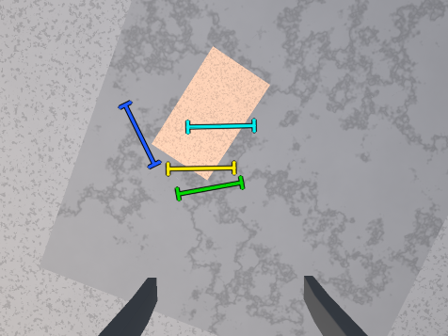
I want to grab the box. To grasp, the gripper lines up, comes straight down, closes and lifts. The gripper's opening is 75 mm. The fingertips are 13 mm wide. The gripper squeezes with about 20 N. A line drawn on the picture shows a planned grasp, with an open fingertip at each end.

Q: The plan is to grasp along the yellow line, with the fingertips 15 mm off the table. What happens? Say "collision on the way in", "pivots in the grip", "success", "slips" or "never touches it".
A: slips
